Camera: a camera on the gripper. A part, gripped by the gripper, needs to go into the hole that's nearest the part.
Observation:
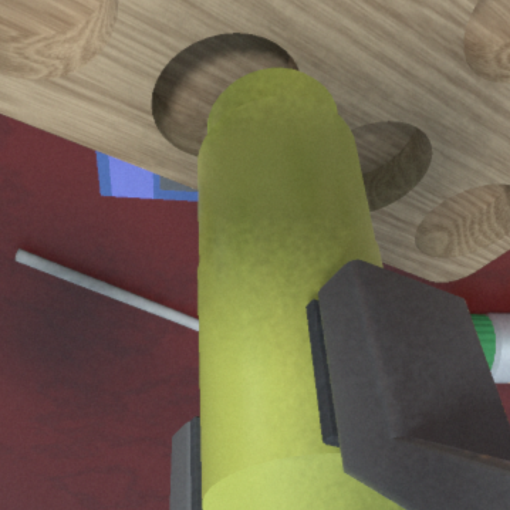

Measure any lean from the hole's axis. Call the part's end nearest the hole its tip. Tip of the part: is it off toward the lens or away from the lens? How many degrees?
Away from the lens, 7°

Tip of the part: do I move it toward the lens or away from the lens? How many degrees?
Toward the lens, 7°

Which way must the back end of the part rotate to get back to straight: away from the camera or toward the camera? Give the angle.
Away from the camera, 7°

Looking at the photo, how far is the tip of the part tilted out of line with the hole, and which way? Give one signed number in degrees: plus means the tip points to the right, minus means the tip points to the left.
5°

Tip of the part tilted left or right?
Right

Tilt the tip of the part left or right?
Left

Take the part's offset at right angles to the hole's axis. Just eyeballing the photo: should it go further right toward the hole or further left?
It should go further left.

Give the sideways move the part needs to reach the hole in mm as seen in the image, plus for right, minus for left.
-8.2 mm

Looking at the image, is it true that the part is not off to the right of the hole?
No

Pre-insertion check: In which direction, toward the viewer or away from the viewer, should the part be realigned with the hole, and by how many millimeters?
Toward the viewer, 7.3 mm
